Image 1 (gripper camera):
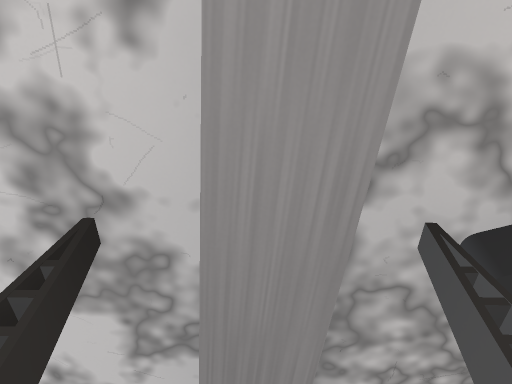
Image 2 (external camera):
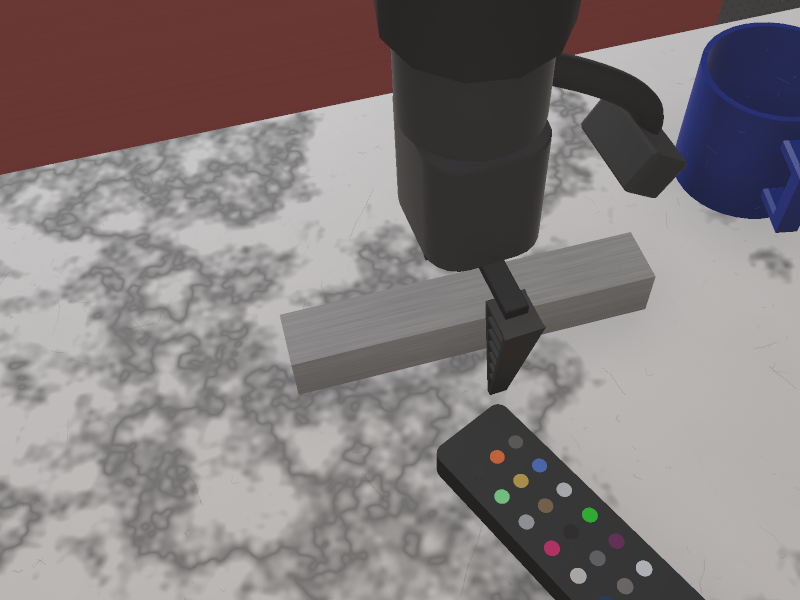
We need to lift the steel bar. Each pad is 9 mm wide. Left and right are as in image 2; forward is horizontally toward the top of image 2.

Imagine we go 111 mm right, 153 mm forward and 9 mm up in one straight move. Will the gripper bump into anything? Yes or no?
Yes
